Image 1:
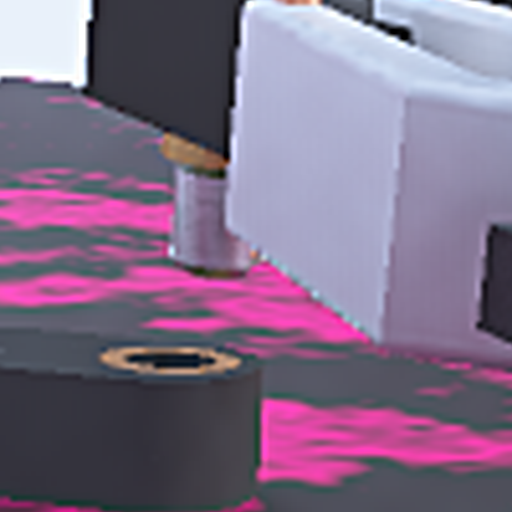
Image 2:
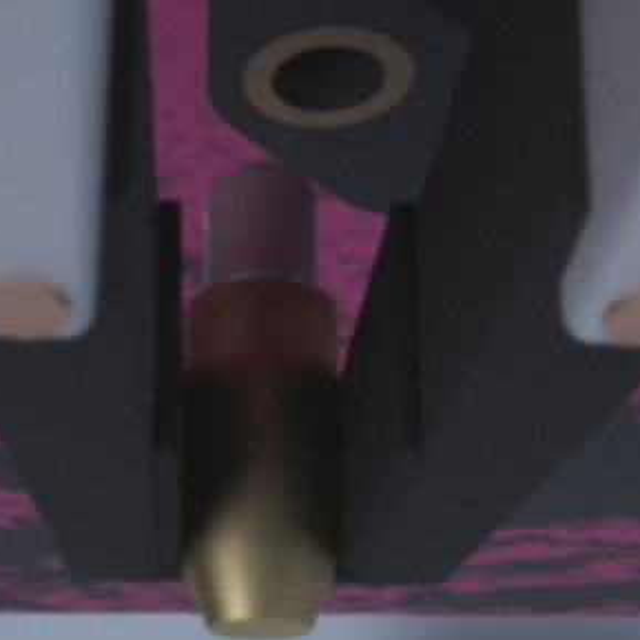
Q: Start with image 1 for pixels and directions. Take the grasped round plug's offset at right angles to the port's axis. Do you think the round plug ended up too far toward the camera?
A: No
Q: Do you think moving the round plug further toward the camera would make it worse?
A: No
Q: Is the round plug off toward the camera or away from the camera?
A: away from the camera
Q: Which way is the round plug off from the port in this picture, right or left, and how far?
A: Right, 5 mm
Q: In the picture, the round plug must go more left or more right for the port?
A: More left
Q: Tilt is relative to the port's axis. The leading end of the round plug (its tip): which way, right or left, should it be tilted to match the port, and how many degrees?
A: Right, 3°
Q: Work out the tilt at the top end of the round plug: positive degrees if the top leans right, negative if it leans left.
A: +3°
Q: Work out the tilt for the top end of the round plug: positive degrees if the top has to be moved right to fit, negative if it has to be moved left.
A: -3°
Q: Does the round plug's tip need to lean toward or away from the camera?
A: It needs to lean toward the camera.
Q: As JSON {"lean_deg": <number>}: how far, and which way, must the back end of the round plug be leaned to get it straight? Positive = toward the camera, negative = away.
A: {"lean_deg": -5}
